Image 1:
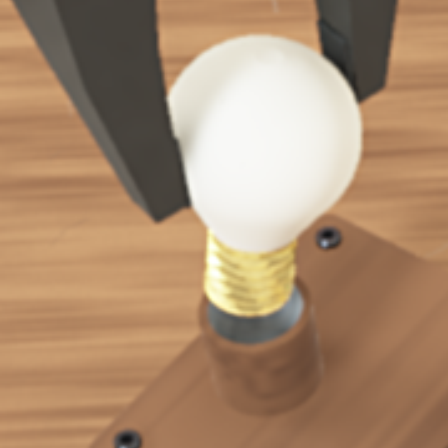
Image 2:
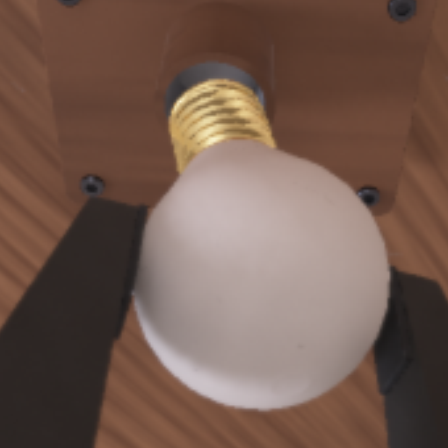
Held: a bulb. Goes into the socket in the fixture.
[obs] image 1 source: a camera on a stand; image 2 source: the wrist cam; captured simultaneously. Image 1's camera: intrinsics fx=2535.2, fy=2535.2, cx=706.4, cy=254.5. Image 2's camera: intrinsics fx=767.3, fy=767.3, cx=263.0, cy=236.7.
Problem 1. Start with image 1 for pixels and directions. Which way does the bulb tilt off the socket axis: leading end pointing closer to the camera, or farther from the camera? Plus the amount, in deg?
5.1° closer

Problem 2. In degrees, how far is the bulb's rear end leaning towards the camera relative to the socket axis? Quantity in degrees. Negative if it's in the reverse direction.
-5.1

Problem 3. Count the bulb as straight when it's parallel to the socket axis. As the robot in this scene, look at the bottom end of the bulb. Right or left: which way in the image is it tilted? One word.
left

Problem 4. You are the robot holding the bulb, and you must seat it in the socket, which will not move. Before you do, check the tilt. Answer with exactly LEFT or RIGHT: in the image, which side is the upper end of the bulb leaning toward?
RIGHT

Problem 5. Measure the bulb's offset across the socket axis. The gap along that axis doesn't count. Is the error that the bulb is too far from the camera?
Yes

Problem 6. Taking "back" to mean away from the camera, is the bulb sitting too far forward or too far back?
too far back
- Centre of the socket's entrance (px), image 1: (254, 308)
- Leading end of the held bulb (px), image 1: (248, 288)
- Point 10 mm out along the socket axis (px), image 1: (246, 267)
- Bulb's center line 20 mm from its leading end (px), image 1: (257, 193)
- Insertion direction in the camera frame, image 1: [0.00, 0.66, 0.75]
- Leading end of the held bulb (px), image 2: (215, 116)
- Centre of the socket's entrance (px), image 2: (214, 107)
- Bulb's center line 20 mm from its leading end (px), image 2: (242, 211)
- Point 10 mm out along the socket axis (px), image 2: (211, 145)
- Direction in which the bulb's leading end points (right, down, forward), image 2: [-0.21, -0.71, 0.67]
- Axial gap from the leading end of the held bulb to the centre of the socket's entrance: 3.9 mm
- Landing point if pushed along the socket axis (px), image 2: (217, 102)
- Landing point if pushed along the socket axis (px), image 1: (251, 304)

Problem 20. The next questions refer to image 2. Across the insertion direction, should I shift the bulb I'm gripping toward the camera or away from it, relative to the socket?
I should shift it away from the camera.

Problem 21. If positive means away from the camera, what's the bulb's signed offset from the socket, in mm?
-0.9 mm
